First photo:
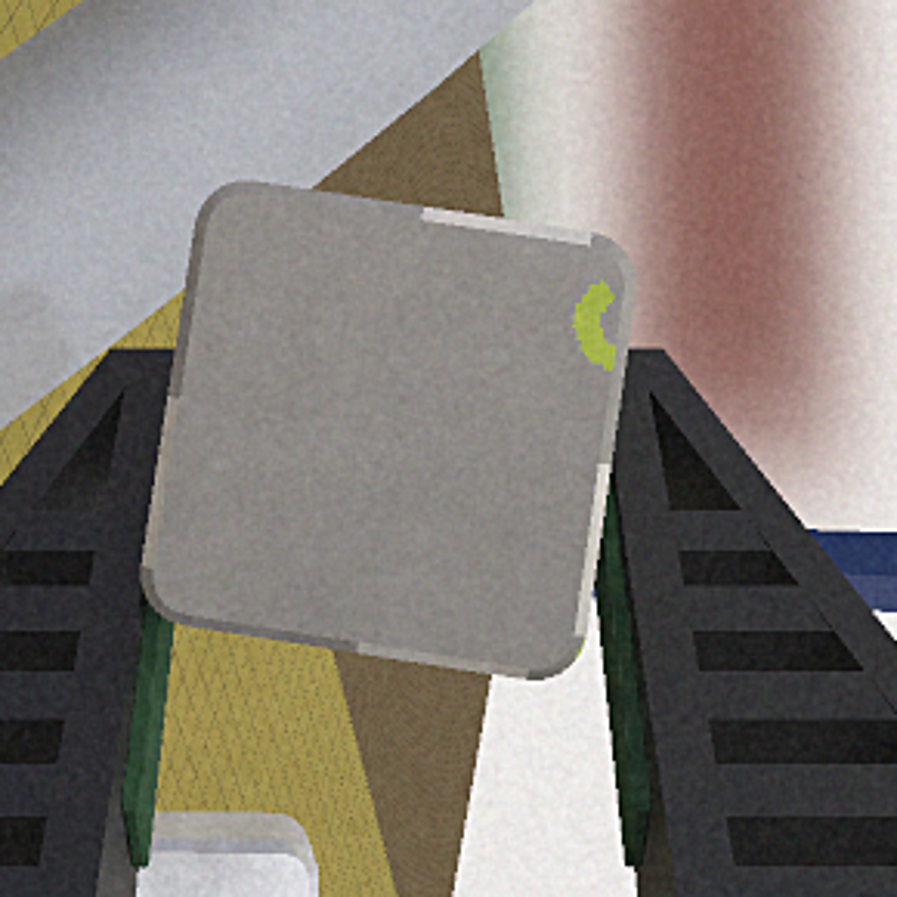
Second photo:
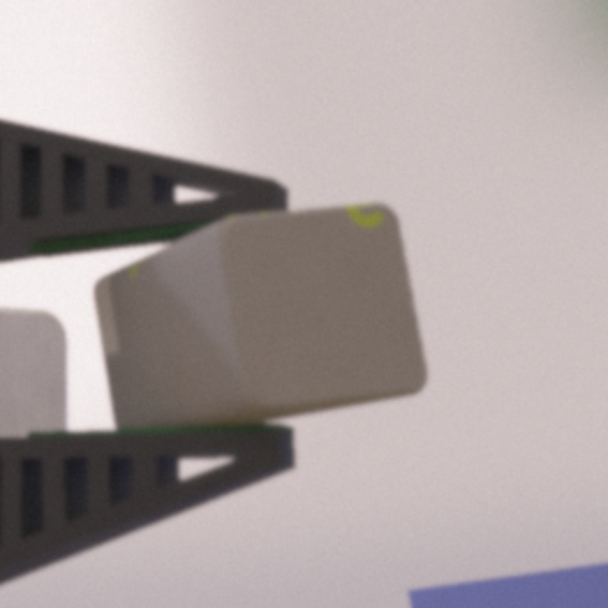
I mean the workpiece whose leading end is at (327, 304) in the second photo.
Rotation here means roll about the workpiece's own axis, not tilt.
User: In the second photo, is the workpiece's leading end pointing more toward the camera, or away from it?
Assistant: toward
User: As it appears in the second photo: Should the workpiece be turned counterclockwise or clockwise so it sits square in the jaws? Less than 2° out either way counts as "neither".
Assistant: clockwise
